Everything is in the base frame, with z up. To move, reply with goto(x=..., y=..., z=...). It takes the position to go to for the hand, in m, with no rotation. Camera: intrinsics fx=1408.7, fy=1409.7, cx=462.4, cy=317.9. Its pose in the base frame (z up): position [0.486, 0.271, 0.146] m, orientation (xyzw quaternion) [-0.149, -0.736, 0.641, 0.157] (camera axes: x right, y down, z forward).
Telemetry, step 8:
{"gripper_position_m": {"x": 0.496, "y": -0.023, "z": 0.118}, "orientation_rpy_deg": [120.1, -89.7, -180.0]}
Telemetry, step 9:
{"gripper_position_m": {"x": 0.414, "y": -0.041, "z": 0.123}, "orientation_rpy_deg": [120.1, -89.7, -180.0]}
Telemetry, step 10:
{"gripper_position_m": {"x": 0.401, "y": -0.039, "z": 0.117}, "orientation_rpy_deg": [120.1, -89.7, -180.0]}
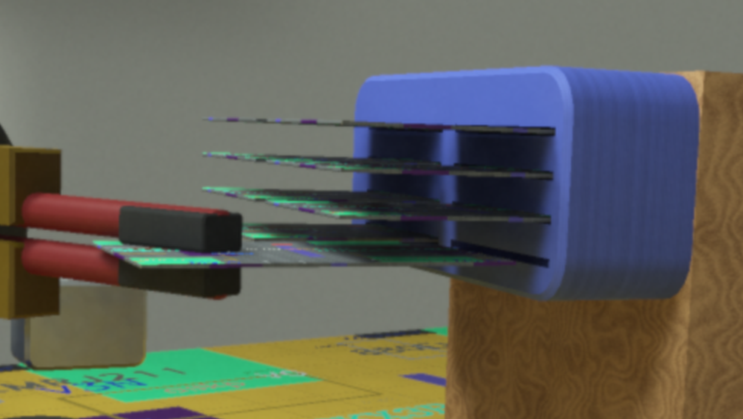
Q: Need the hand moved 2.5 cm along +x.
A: goto(x=0.426, y=-0.039, z=0.117)

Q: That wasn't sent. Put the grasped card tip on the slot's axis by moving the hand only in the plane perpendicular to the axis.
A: goto(x=0.401, y=-0.039, z=0.117)

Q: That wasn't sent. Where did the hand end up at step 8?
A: {"x": 0.496, "y": -0.023, "z": 0.118}
